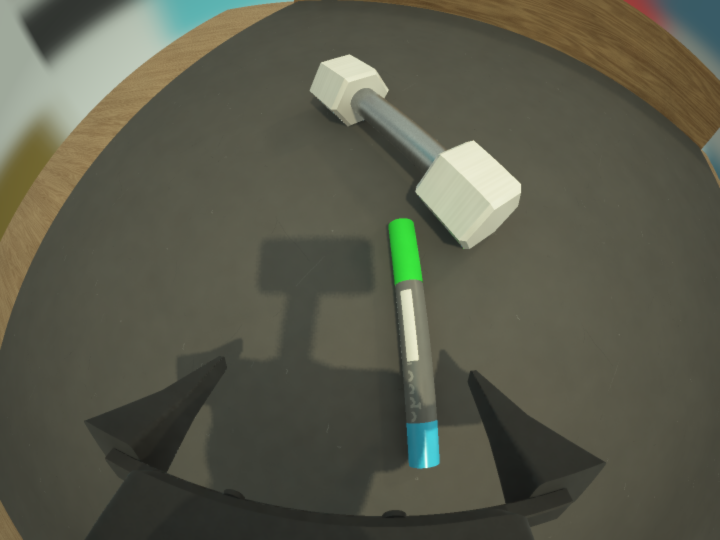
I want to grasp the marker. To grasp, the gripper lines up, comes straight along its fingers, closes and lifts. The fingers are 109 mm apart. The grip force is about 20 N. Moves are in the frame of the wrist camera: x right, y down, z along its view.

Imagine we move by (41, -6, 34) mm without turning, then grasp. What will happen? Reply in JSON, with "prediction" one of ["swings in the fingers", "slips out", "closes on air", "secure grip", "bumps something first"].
{"prediction": "secure grip"}

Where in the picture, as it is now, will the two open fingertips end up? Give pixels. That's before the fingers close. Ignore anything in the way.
(322, 337) and (512, 339)
